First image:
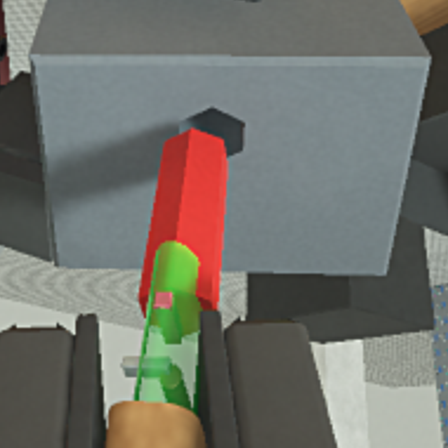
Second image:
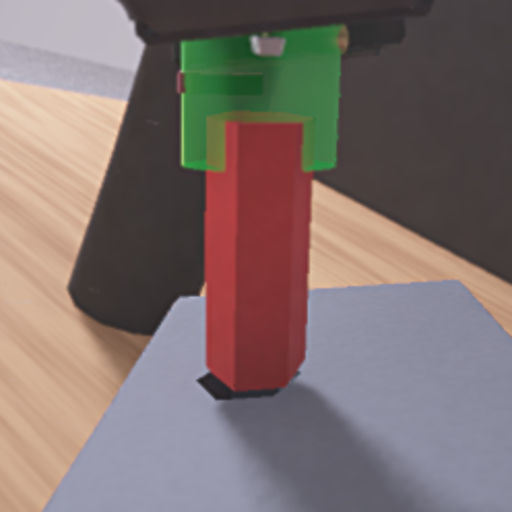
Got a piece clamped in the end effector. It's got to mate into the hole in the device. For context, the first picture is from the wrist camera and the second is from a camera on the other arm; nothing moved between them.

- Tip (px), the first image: (196, 151)
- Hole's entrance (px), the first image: (211, 136)
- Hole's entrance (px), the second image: (248, 376)
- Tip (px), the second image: (256, 366)
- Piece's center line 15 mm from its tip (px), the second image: (261, 148)
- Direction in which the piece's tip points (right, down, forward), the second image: [-0.04, 0.98, 0.21]
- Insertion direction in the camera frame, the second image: [0.05, 0.99, 0.10]
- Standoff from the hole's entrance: 1.4 mm
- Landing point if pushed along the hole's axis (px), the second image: (257, 386)
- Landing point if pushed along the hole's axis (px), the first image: (196, 141)
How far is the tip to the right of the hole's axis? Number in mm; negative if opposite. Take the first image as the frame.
-1.6
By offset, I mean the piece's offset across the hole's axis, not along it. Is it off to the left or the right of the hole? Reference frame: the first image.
left
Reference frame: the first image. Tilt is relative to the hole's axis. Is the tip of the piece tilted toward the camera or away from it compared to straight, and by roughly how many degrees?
Toward the camera, 5°
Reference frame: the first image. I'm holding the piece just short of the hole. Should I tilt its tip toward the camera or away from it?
Away from the camera.
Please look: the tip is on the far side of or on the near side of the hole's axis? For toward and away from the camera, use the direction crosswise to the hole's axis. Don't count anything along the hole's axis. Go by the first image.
Far side
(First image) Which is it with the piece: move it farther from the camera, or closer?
Move it closer to the camera, 0.7 mm.
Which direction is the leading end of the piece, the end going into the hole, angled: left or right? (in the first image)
right
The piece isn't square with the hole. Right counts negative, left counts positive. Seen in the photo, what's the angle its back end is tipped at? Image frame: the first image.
7°
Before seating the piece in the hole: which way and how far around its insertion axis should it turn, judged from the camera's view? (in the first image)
clockwise 9°
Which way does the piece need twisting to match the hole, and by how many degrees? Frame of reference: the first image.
Clockwise, 9°
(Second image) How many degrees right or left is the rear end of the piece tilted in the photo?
5° right.
